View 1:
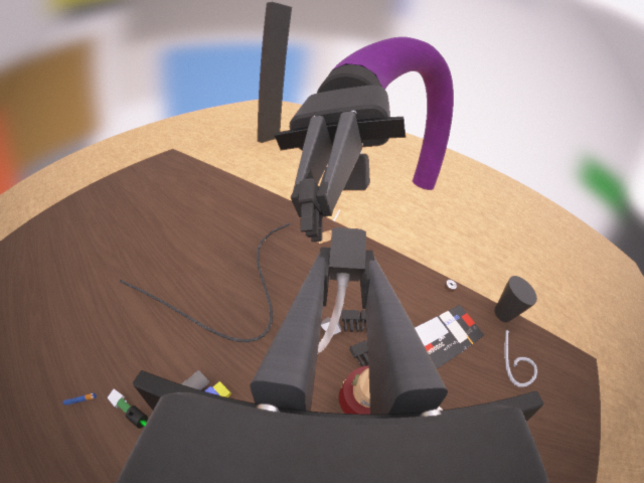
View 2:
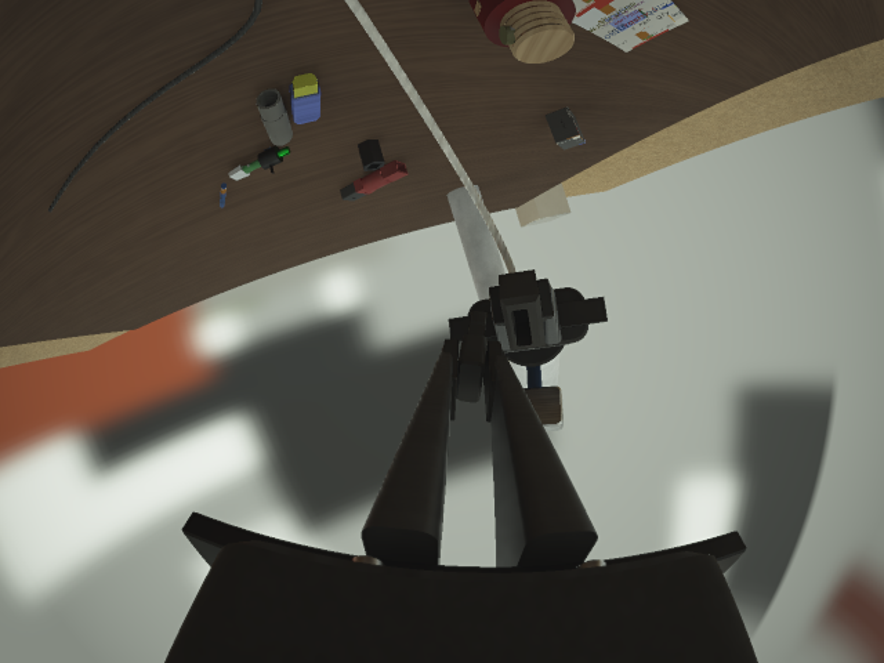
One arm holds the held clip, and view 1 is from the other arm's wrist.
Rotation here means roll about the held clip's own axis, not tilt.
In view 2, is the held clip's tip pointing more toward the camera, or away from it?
Away
